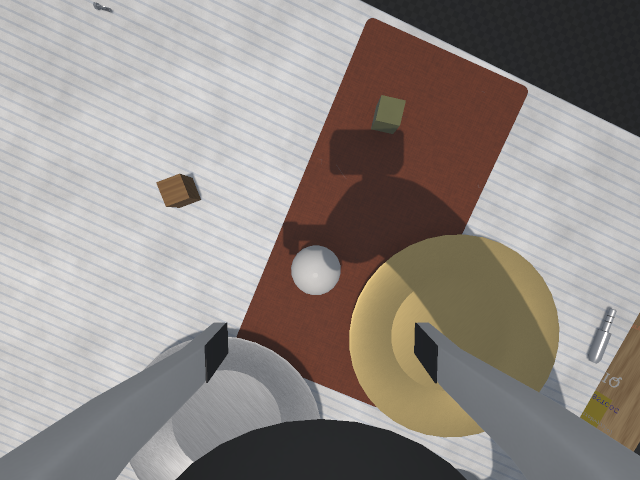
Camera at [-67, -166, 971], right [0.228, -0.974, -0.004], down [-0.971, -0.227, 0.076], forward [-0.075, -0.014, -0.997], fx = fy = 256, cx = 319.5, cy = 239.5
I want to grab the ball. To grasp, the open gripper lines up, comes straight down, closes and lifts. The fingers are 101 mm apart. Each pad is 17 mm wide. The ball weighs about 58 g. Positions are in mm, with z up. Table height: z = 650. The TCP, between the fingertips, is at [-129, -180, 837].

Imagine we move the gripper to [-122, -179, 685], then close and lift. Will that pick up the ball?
Yes
